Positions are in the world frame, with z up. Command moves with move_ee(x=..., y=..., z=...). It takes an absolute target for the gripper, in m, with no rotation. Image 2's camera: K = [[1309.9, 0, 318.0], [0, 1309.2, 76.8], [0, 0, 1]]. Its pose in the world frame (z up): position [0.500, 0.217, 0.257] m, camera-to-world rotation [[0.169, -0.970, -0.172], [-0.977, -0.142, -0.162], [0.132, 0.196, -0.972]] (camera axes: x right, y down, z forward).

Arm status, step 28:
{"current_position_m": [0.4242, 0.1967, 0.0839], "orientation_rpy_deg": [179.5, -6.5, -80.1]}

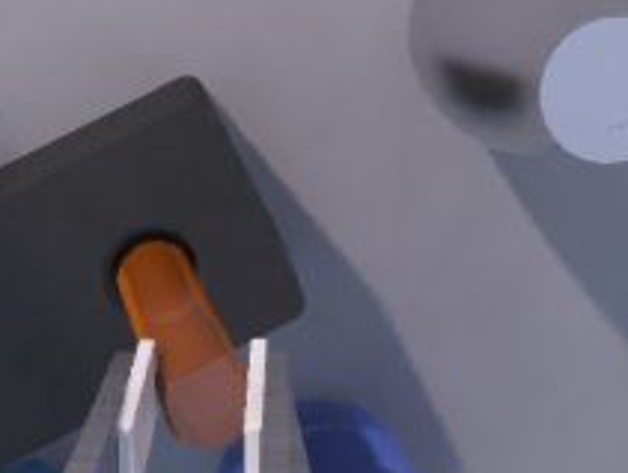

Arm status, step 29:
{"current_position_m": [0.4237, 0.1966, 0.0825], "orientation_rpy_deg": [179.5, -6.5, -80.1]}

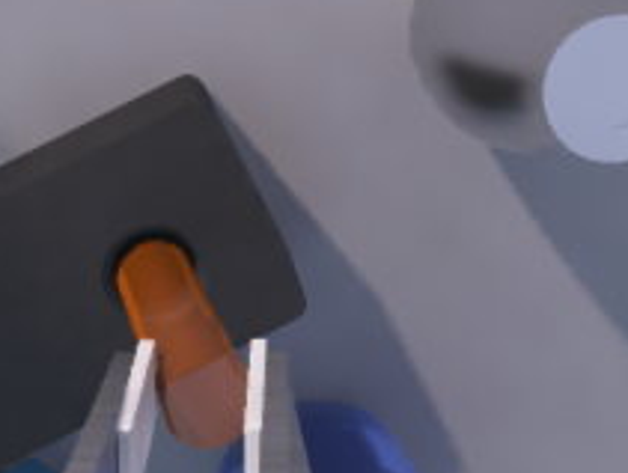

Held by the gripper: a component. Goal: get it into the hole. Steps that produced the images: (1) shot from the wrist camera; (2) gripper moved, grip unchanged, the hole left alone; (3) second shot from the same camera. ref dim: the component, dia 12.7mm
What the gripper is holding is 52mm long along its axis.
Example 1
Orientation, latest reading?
[179.5, -6.5, -80.1]
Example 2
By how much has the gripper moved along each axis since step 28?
[-0.0005, -0.0001, -0.0014]
